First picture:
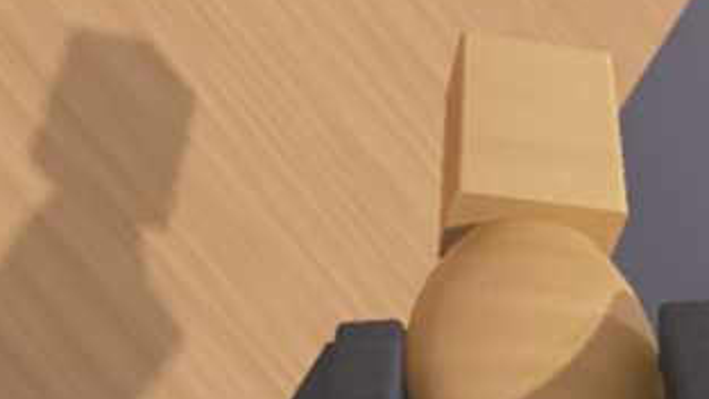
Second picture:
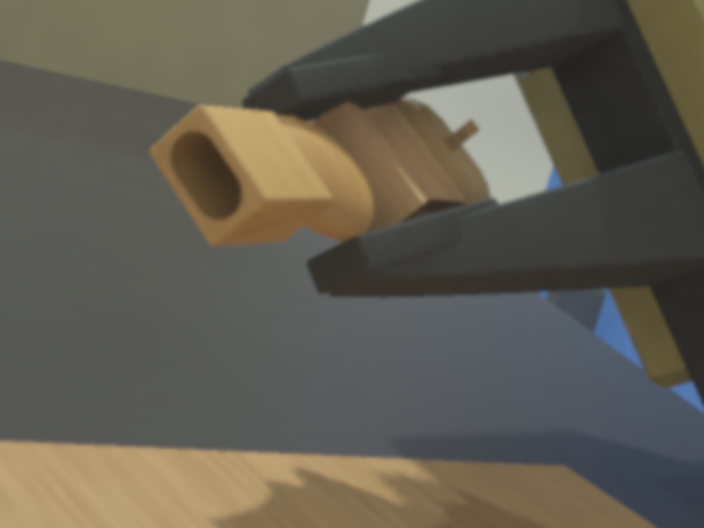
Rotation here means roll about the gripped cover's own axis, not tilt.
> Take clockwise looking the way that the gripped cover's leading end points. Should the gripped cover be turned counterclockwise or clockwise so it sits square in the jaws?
counterclockwise
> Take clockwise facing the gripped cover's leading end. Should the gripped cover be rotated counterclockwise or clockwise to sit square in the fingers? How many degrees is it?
clockwise, 14 deg
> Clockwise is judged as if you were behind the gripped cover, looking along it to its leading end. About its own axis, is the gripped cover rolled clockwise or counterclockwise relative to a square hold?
clockwise
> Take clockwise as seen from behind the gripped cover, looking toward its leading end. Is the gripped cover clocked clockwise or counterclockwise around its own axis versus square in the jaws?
clockwise
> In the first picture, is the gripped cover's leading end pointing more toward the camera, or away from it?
away
